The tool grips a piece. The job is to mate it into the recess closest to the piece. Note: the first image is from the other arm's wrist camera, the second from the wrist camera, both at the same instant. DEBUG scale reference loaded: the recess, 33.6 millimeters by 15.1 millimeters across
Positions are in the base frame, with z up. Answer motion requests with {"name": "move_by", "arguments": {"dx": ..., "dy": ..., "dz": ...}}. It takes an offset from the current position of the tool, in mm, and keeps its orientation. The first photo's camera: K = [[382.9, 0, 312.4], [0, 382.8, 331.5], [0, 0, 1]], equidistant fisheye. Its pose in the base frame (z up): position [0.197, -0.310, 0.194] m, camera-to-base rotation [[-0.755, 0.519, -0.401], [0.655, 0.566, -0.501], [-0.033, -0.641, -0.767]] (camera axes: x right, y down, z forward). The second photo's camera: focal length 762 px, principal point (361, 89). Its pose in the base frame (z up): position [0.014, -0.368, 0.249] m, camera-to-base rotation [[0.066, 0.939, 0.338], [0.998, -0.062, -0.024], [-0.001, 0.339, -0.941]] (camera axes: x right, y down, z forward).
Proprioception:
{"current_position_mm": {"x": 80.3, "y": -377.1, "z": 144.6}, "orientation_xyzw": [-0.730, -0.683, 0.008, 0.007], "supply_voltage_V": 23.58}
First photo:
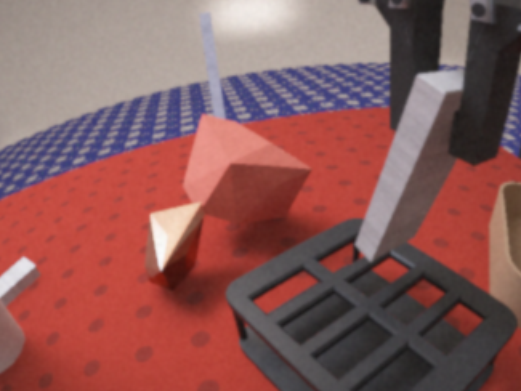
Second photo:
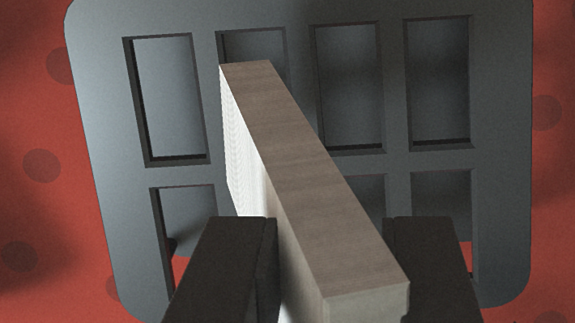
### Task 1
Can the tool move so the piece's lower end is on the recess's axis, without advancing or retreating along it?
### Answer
{"name": "move_by", "arguments": {"dx": 1.0, "dy": 0.0, "dz": 0.0}}
